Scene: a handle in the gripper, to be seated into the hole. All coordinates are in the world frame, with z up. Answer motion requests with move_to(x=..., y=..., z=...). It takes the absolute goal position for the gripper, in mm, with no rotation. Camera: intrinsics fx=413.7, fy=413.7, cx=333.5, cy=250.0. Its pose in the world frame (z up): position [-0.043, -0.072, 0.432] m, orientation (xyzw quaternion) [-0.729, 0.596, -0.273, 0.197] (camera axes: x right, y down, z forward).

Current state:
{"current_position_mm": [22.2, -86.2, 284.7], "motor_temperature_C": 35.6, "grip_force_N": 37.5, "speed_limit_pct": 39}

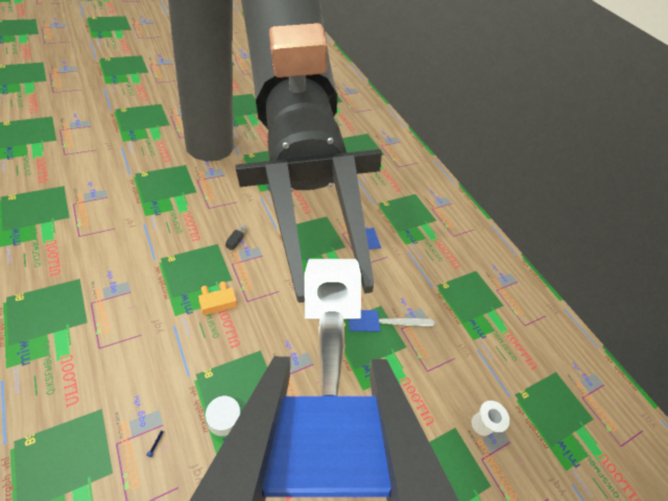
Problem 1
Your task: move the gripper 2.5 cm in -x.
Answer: move_to(x=-2.8, y=-86.2, z=284.7)
